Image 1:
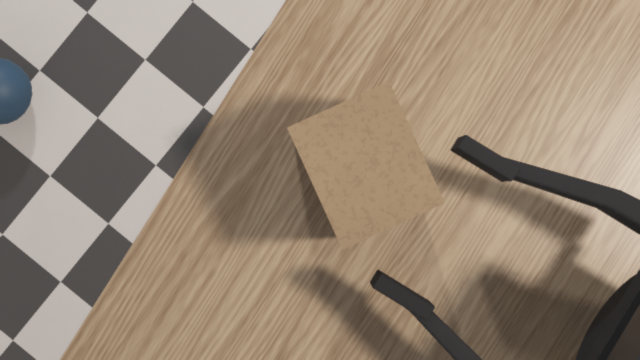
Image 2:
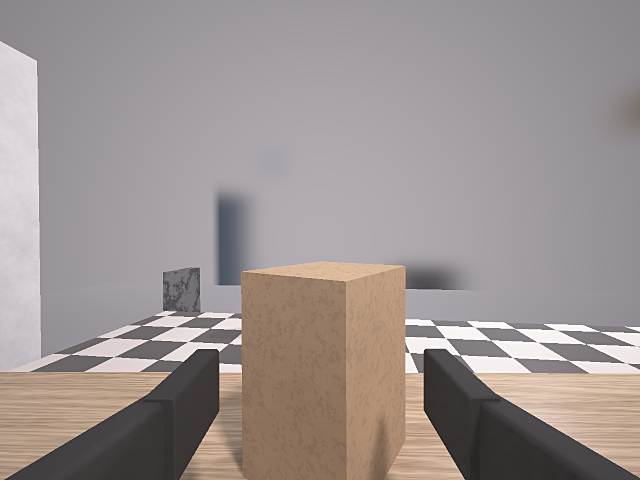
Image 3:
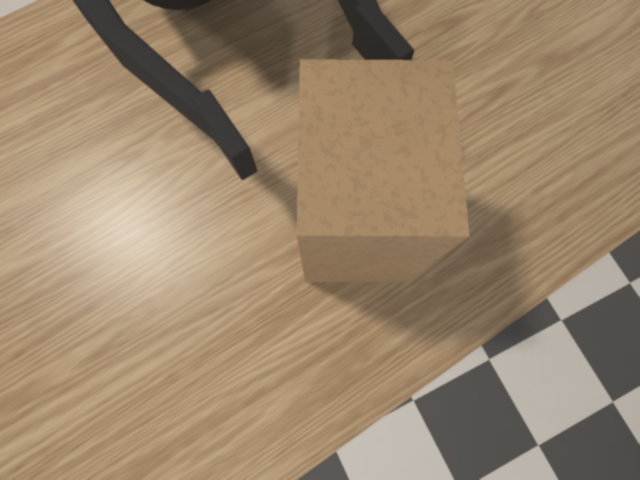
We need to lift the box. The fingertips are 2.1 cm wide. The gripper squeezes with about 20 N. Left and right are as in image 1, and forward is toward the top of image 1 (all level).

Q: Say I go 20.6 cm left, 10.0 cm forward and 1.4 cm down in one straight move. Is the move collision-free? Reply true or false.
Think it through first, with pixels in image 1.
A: Path of the gripper's tip: (416, 210) to (40, 28)
Height above the table: 5.7 cm to 4.3 cm
After 3.4 cm, a finger hits the box at (394, 123).
Answer: false
